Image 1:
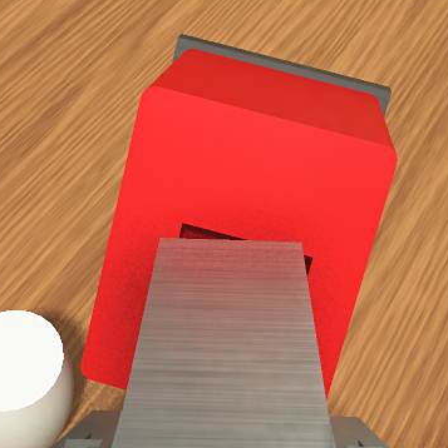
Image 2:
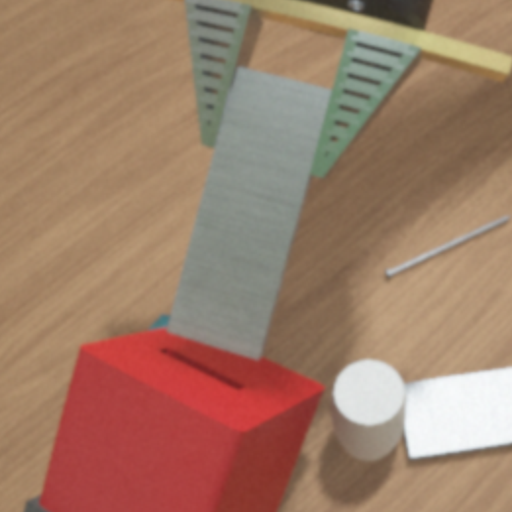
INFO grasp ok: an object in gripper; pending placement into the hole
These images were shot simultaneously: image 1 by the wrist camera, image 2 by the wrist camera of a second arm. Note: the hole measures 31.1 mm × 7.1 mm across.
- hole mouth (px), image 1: [243, 253]
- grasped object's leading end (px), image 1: [230, 253]
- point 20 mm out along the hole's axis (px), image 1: [235, 291]
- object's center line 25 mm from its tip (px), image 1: [228, 314]
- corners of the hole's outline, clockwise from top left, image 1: [182, 222], [313, 257], [305, 285], [175, 250]
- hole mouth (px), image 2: [201, 368]
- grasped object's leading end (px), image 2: [214, 344]
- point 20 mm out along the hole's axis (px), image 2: [221, 311]
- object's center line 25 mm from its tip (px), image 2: [234, 268]
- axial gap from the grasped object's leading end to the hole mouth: 10.2 mm
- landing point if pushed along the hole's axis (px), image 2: [204, 373]
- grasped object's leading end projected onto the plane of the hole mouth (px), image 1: [235, 236]
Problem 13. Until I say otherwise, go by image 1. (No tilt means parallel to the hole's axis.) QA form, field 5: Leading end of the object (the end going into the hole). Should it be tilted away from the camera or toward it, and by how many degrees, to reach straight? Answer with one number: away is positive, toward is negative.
3°
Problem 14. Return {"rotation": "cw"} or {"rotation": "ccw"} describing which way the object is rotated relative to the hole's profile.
{"rotation": "ccw"}
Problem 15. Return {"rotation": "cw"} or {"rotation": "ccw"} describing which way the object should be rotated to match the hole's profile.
{"rotation": "cw"}
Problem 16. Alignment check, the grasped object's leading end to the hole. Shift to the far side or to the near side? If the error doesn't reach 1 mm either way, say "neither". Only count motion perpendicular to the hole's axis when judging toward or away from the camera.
far side
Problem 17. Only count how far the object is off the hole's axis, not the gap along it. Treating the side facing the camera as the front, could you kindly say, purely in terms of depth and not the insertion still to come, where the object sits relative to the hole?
In front of it
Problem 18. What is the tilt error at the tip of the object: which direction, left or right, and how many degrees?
Left, 6°
